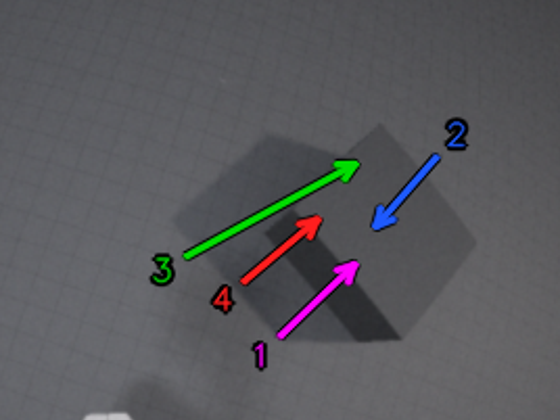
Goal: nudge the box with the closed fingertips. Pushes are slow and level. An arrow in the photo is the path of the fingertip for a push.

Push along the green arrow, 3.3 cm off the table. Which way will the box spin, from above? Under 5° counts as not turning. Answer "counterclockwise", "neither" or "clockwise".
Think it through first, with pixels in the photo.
The push goes from [186, 256] to [355, 163].
In the photo, it goes mostly right.
The center of mass is at [372, 236]. Projected to the push's height, it's at [388, 229].
The push's line passes above the center of mass.
Pushing right, above the center of mass, turns it clockwise.
Answer: clockwise
